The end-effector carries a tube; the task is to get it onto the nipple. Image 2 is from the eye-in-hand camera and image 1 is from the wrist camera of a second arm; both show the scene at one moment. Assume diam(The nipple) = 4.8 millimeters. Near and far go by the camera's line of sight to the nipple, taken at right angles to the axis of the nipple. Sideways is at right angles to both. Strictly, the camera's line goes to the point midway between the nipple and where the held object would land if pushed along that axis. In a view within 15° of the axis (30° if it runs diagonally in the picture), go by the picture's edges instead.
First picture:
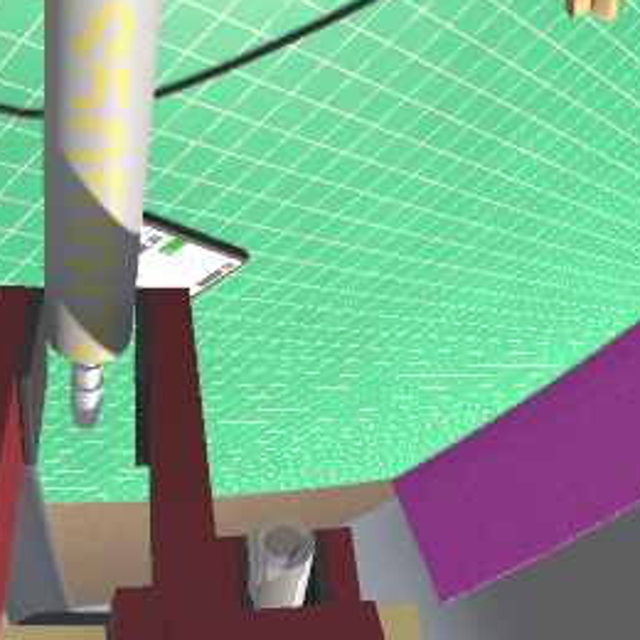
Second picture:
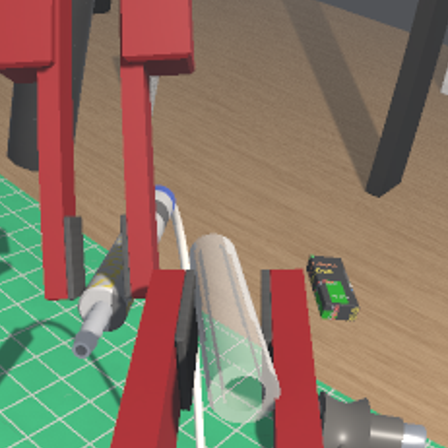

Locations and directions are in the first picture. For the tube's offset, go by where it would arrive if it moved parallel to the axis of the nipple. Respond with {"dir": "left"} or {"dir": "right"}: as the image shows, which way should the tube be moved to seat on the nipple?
{"dir": "left"}

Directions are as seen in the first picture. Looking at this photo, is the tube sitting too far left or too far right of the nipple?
It's sitting too far right.
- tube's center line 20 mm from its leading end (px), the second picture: x=222, y=298
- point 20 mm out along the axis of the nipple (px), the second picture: x=55, y=399
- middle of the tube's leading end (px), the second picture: x=212, y=255
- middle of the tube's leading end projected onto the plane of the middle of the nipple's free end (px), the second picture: x=212, y=253
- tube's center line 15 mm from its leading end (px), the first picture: x=278, y=580

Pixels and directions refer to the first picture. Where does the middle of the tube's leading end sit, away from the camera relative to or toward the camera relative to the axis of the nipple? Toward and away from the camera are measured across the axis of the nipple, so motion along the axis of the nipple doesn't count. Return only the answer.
toward

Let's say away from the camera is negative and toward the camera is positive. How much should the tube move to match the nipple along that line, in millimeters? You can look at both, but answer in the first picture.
-14.3 mm
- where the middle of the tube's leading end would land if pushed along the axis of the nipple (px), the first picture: x=285, y=537
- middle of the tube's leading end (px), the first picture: x=283, y=541

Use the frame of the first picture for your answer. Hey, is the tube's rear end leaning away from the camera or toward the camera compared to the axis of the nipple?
away

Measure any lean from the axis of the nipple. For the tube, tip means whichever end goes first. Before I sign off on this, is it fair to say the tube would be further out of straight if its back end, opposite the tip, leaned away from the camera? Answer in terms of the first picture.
Yes
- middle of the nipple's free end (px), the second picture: x=81, y=350
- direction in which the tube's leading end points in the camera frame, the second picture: [-0.14, -0.05, 0.99]
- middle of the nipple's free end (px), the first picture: x=85, y=418
